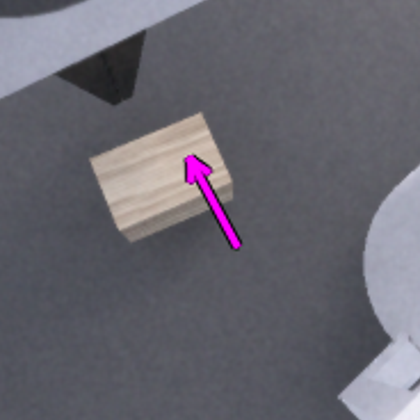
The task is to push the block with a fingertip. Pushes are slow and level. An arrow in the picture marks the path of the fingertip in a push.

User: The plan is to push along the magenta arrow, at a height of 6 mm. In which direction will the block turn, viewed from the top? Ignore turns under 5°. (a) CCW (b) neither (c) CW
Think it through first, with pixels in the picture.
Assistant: The push goes from (236, 245) to (190, 159).
In the picture, it goes mostly up.
The center of mass is at (165, 180). Projected to the push's height, it's at (167, 185).
The push's line passes right of the center of mass.
Pushing up, right of the center of mass, turns it counterclockwise.
Answer: a
